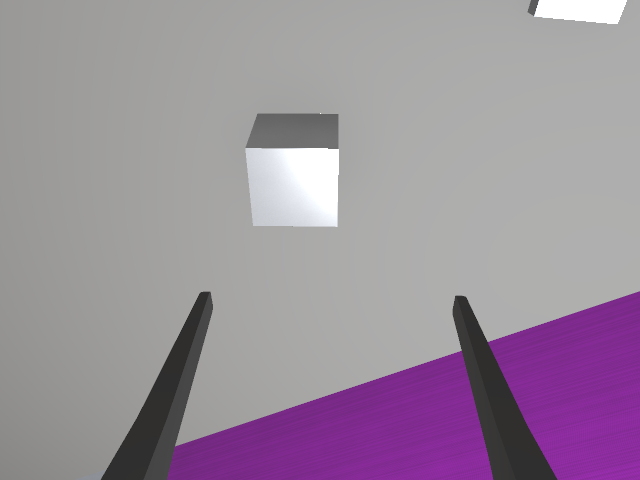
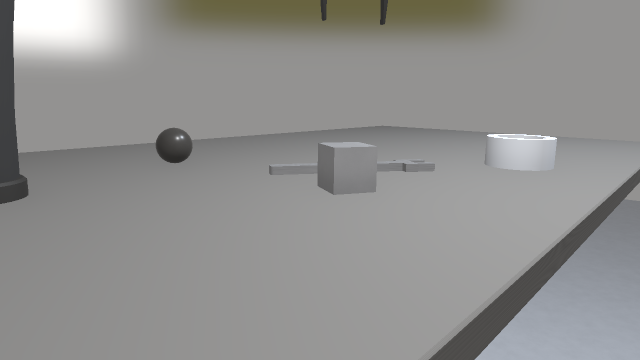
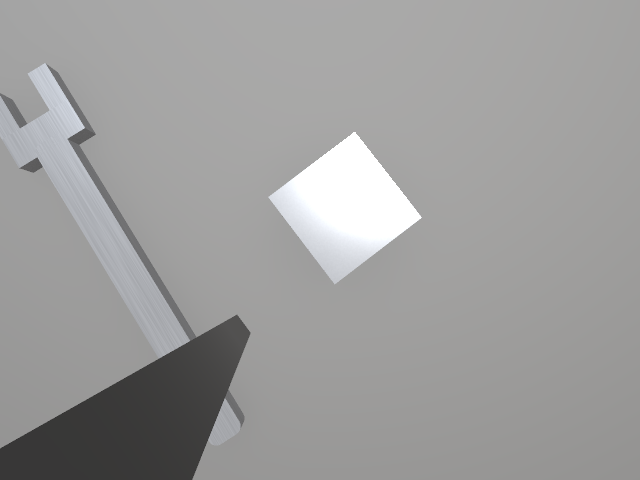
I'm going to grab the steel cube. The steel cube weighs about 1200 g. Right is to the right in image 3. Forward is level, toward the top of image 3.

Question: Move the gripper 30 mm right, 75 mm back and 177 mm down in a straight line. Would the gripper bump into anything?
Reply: No.
